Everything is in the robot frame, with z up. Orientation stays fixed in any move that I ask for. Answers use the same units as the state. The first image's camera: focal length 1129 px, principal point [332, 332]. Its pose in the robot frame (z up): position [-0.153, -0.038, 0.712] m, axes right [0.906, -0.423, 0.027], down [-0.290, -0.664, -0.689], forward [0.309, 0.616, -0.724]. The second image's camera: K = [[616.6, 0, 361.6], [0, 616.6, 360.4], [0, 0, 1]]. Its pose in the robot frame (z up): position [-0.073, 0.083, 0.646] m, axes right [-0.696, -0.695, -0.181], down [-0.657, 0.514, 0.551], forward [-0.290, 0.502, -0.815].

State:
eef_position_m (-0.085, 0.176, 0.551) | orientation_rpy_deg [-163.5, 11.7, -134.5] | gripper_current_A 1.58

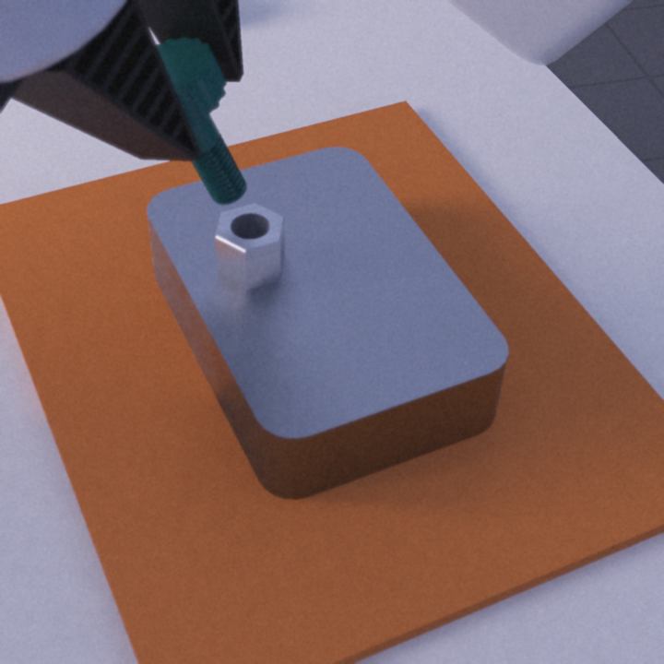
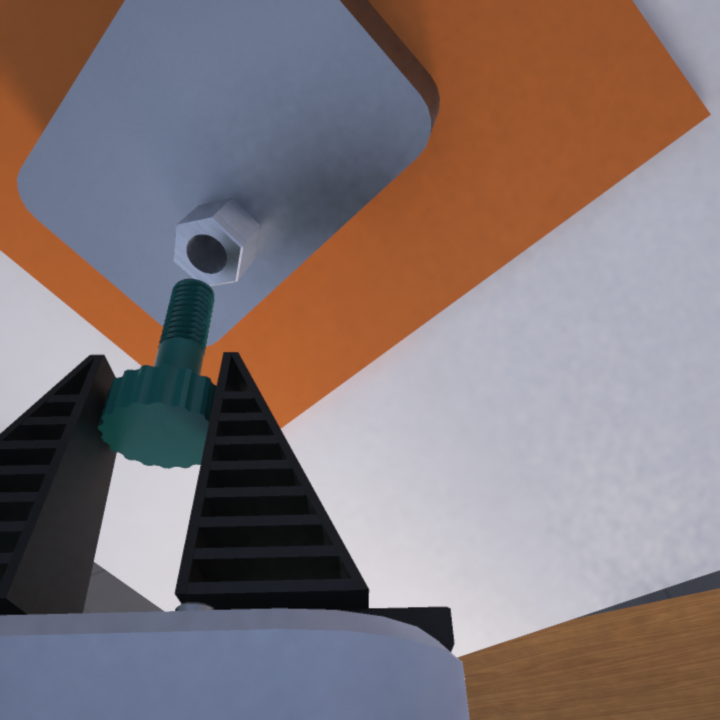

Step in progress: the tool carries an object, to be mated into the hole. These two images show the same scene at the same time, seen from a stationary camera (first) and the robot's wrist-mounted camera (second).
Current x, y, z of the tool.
(-0.085, 0.176, 0.551)
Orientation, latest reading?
[-163.5, 11.7, -134.5]
